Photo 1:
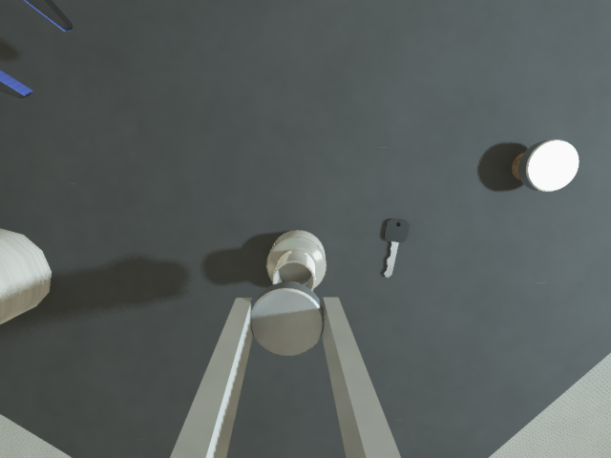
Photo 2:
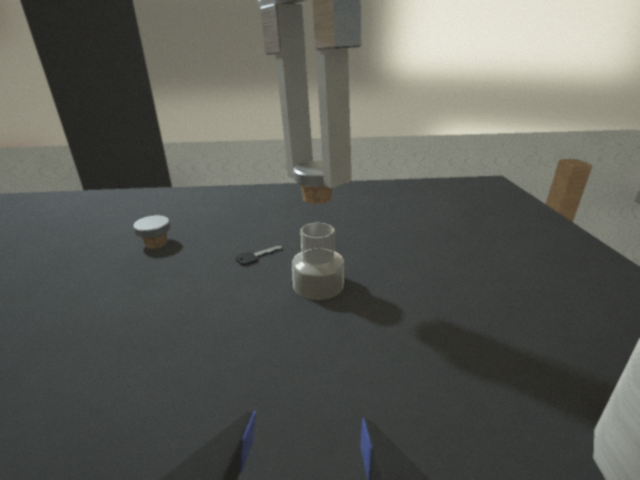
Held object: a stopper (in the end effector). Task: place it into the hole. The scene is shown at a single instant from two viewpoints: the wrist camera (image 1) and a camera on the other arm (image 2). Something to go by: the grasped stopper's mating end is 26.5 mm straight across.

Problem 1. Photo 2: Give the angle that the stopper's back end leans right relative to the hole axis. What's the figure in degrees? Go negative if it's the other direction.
+0.4
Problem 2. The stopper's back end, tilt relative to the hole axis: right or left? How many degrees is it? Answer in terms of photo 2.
0.4 deg right
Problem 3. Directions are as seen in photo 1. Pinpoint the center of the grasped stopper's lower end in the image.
(290,300)
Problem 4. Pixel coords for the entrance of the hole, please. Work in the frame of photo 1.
(293,281)
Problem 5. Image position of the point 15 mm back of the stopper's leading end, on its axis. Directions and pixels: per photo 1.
(288,312)
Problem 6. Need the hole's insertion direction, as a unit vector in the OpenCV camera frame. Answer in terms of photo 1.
[0.02, -0.20, 0.98]
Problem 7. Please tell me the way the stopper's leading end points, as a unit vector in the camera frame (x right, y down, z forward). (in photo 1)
[0.02, -0.21, 0.98]
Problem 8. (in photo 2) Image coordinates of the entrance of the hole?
(317,229)
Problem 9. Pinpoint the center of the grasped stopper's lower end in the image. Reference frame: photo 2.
(317,198)
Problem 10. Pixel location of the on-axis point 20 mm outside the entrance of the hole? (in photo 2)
(317,208)
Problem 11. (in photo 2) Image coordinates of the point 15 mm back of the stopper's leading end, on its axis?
(316,181)
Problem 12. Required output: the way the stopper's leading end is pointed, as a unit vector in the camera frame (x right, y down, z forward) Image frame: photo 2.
[0.00, 0.87, 0.49]
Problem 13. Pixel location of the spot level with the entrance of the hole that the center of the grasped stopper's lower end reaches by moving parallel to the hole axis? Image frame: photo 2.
(317,229)
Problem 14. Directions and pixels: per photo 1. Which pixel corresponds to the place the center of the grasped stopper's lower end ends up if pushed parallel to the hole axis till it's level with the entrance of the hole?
(293,281)
